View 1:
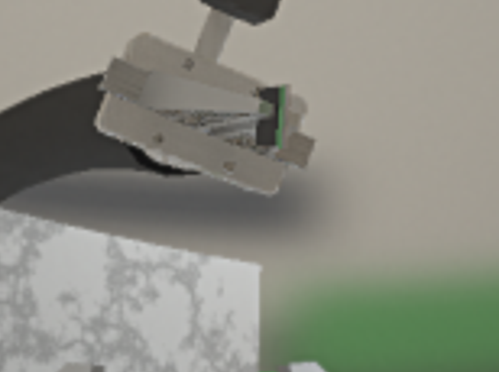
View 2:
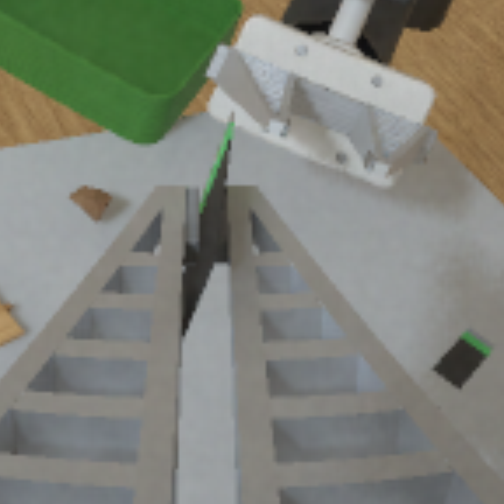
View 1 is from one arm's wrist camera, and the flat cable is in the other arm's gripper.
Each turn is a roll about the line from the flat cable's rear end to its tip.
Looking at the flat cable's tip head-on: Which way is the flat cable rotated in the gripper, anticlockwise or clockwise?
Anticlockwise
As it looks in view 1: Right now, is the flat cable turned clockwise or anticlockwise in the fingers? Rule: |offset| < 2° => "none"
Anticlockwise
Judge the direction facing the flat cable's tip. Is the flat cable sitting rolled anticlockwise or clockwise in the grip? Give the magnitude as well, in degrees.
Anticlockwise, 17°
